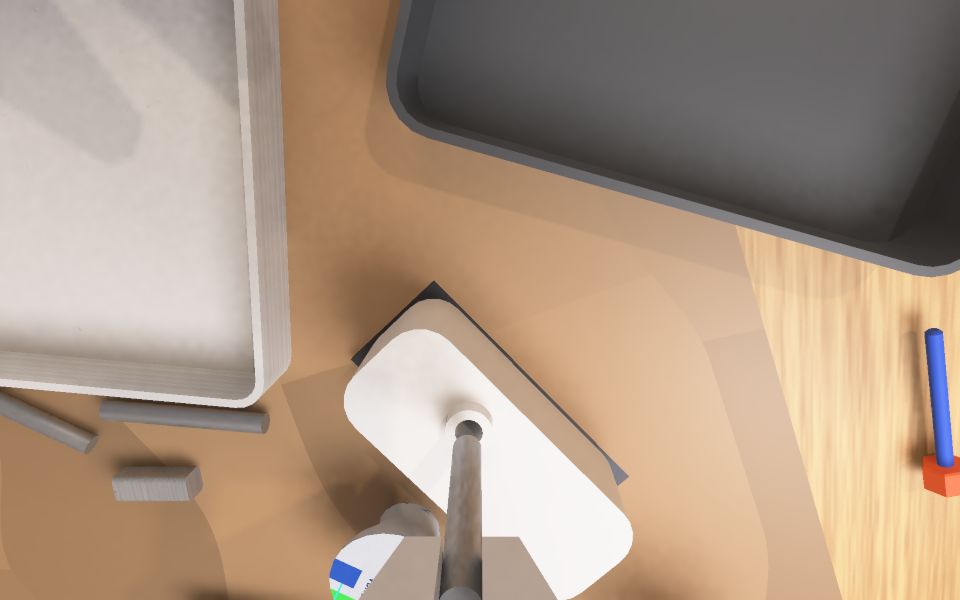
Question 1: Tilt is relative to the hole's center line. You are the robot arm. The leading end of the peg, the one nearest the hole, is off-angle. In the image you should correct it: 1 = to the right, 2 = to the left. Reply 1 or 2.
1

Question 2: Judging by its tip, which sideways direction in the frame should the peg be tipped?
Right
